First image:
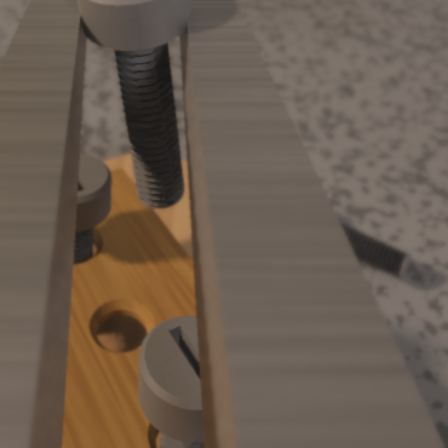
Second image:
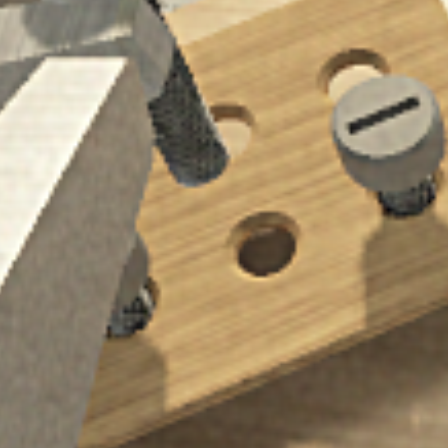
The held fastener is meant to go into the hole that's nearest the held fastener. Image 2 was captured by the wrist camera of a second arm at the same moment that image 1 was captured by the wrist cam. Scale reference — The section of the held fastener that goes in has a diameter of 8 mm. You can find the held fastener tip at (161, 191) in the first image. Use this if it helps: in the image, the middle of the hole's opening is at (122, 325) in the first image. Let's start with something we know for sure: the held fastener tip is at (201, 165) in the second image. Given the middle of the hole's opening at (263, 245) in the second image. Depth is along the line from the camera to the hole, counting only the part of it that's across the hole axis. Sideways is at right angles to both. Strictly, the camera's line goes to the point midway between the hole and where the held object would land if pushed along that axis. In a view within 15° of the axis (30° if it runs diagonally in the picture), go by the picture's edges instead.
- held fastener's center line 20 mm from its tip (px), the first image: (147, 93)
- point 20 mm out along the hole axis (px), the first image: (123, 239)
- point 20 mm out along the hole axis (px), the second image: (225, 168)
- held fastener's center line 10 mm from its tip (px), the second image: (173, 109)
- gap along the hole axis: 0.0297 m
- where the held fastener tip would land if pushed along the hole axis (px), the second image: (261, 280)
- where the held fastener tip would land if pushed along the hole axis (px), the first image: (155, 323)

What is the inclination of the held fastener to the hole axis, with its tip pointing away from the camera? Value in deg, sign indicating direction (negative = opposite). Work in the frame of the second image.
-10

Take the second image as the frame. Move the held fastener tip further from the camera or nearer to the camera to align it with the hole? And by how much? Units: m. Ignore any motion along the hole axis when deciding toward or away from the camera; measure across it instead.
0.0053 m further

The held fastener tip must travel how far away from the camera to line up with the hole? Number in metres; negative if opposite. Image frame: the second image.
0.0053

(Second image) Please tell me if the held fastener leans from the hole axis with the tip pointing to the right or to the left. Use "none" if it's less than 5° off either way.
none
